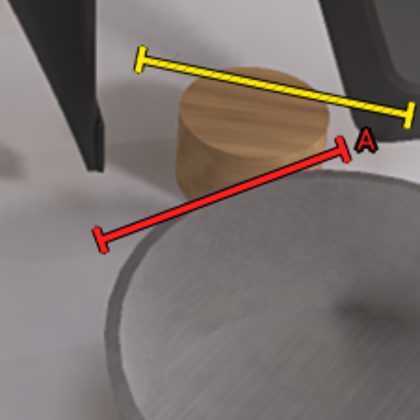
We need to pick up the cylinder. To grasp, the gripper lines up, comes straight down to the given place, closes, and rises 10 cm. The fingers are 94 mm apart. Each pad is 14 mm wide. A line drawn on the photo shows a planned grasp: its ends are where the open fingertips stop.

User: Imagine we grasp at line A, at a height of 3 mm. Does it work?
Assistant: Yes.
